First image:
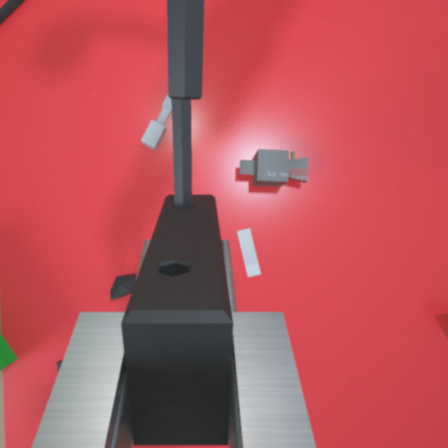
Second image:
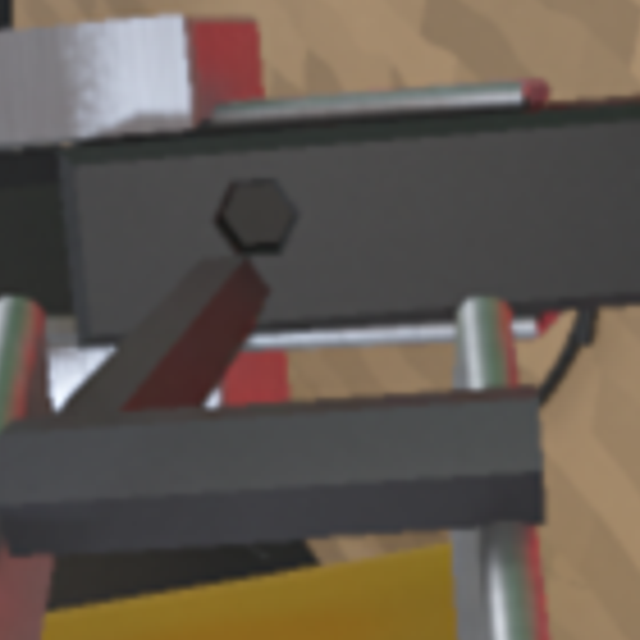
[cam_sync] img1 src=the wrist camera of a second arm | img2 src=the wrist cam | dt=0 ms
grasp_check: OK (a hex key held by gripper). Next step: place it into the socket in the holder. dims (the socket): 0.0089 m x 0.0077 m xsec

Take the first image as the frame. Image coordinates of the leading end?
(185, 98)
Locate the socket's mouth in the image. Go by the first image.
(173, 267)
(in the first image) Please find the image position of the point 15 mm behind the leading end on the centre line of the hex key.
(186, 19)
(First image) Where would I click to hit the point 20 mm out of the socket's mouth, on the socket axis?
(171, 196)
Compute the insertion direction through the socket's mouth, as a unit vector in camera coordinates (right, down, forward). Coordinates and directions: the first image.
[0.00, 0.93, 0.38]
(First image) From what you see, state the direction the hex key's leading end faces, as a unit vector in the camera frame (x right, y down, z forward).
[-0.03, 0.90, 0.44]
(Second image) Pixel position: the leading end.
(228, 293)
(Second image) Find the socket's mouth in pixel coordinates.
(256, 218)
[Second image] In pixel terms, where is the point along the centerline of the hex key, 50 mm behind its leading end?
(150, 394)
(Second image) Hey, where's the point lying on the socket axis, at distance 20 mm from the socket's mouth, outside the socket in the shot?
(249, 232)
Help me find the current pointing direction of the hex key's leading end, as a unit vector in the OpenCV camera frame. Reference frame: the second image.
[0.06, -0.19, 0.98]
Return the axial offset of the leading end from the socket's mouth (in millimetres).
42.8 mm
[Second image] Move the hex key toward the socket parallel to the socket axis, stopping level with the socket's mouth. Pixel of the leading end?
(246, 252)
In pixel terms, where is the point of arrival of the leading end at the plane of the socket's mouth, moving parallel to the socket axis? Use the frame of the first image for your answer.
(188, 270)
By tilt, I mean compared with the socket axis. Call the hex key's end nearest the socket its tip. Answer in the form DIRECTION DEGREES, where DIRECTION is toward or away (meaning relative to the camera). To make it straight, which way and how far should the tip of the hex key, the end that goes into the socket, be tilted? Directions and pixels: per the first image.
toward 4
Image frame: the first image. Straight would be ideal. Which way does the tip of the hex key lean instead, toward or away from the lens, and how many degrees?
Away from the lens, 4°
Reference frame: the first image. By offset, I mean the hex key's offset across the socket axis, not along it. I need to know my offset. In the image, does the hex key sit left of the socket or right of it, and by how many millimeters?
Right of it, 3.8 mm
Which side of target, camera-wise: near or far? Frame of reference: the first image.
Near.
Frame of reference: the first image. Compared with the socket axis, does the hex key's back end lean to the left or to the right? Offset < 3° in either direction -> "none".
none
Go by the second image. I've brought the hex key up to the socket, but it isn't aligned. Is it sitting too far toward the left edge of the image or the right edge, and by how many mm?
The left edge, 1.1 mm
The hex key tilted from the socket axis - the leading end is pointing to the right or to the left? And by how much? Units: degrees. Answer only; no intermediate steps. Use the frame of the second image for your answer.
right, 4°
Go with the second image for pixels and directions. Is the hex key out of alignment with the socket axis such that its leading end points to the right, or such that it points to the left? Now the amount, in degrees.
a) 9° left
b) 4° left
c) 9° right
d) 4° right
d
